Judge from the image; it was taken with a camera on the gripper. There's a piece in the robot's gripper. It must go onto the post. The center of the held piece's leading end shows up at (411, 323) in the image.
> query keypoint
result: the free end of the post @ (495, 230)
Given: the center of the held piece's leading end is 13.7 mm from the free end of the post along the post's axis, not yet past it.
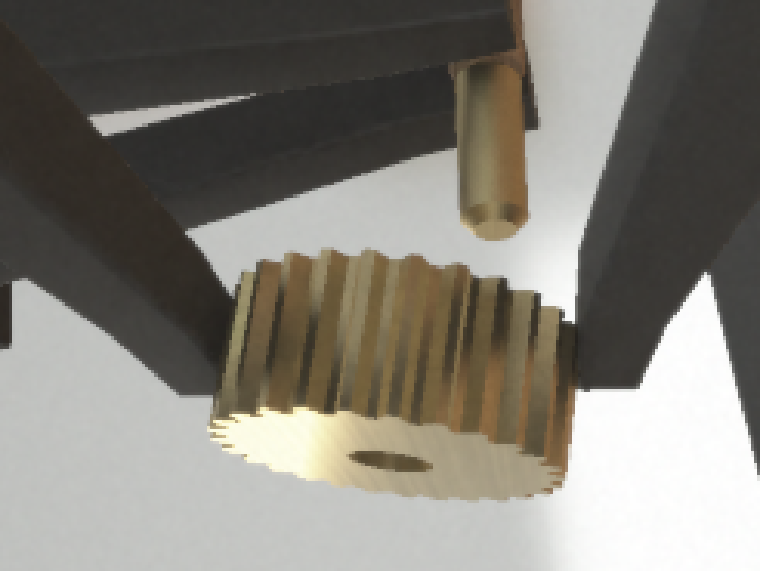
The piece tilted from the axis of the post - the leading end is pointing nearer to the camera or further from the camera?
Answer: nearer
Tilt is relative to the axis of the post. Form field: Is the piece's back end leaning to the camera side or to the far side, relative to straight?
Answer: The back end leans 3° to the far side.
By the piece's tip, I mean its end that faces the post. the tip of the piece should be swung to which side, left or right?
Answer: left
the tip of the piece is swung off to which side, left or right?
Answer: right
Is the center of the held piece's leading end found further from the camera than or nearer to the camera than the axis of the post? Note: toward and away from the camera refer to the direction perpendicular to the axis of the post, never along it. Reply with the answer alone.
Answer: further
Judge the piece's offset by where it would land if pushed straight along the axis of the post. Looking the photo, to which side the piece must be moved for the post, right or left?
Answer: Right
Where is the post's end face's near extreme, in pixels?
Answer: (495, 220)
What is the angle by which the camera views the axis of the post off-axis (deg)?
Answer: 62°
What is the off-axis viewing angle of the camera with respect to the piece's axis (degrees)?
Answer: 70°
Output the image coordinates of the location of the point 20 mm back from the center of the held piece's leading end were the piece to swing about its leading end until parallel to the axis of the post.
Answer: (414, 451)
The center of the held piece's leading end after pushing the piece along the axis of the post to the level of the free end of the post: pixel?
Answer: (409, 239)
